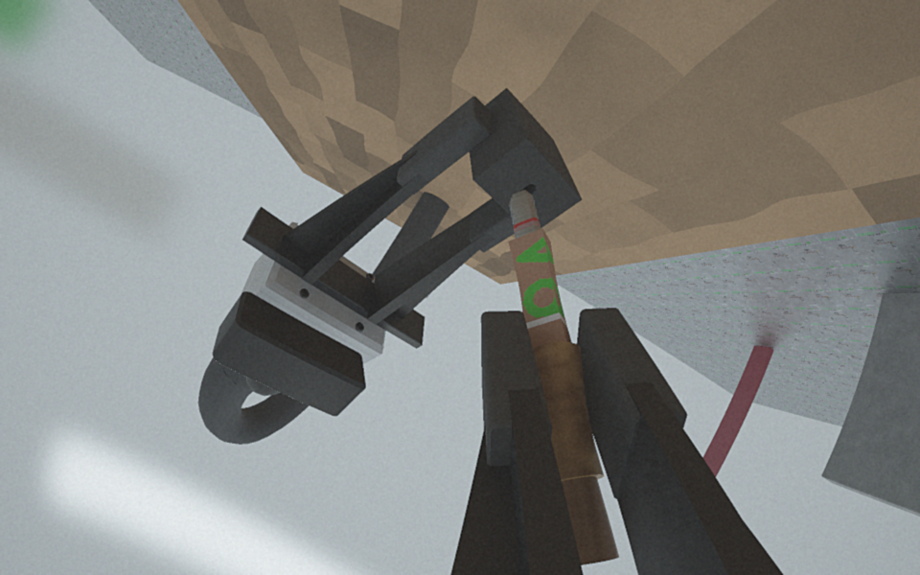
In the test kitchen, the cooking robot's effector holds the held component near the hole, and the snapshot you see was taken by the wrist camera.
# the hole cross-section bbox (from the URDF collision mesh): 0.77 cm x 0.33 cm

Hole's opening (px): (526, 192)
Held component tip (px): (519, 194)
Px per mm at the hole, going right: 3.0
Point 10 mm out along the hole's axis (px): (531, 209)
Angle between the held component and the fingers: 34.3 degrees
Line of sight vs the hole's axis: 33.8 degrees
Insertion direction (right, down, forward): [-0.04, -0.70, 0.71]
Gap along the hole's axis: 15 mm
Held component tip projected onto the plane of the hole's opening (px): (512, 169)

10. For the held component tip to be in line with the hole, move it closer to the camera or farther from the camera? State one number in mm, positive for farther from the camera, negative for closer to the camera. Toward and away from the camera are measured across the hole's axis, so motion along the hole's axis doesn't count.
+10

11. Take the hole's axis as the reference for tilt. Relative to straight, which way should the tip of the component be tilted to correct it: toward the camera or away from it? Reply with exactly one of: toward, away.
away

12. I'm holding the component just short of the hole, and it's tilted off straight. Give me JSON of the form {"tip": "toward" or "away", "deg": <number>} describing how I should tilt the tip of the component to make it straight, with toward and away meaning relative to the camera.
{"tip": "away", "deg": 11.7}

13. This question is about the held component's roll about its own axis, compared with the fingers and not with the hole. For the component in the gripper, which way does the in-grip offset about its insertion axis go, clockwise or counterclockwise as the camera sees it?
counterclockwise

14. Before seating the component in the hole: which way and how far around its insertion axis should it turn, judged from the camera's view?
counterclockwise 13.6°

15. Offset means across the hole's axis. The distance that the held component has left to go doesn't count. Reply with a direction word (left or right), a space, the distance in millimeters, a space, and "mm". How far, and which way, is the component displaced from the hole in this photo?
left 2 mm

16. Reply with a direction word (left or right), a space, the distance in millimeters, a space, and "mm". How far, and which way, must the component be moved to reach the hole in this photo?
right 2 mm
